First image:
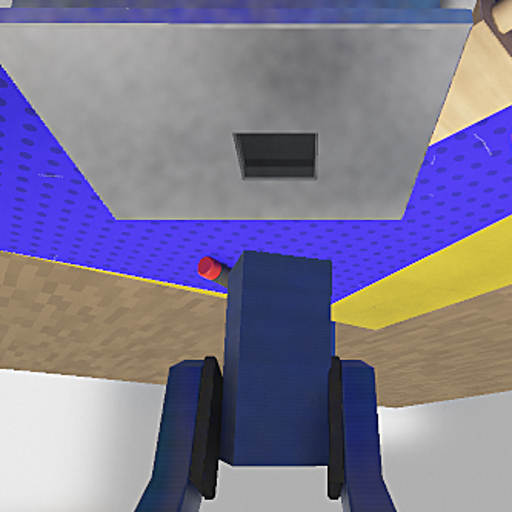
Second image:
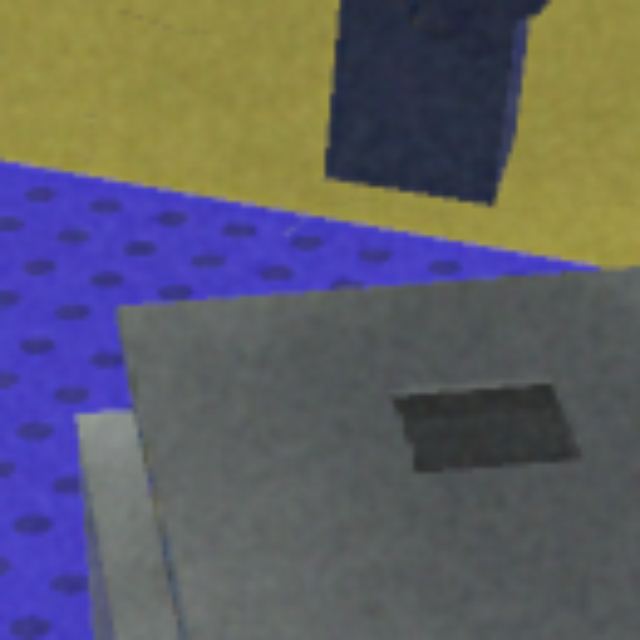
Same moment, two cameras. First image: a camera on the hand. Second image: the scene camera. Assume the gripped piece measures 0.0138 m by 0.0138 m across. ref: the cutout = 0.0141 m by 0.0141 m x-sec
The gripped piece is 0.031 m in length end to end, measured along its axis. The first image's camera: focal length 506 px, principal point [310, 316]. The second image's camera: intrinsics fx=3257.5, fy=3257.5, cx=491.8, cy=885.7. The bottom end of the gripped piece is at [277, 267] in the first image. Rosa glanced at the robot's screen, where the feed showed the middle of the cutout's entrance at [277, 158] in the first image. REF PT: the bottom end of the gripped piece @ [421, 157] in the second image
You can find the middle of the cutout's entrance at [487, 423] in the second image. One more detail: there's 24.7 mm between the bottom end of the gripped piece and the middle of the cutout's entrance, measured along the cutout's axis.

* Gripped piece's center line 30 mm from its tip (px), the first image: [271, 457]
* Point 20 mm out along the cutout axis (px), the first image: [276, 255]
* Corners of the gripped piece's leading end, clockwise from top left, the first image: [243, 249], [332, 260], [304, 282], [228, 274]
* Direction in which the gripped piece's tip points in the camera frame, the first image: [0.02, -0.98, 0.20]
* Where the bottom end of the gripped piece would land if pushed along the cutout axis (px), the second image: [422, 425]
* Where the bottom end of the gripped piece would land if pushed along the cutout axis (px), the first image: [279, 139]

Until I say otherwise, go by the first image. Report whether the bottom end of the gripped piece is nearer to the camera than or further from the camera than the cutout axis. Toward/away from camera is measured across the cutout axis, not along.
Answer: Nearer

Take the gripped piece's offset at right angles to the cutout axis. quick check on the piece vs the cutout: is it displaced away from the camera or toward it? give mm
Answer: toward the camera, 5.6 mm

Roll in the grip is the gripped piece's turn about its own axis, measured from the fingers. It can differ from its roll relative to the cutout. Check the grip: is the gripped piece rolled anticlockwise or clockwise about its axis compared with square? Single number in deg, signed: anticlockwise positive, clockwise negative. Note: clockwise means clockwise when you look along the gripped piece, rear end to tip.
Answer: -18

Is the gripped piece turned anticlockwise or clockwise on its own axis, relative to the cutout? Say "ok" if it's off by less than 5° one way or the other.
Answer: Clockwise

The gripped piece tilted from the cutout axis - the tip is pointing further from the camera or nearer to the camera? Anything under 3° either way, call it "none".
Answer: Nearer

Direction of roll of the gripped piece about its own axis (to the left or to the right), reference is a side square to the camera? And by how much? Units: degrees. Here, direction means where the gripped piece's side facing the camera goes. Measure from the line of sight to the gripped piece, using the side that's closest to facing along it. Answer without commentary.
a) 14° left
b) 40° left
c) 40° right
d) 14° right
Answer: d

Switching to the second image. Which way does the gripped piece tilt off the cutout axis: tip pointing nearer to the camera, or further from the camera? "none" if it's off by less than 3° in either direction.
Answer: none
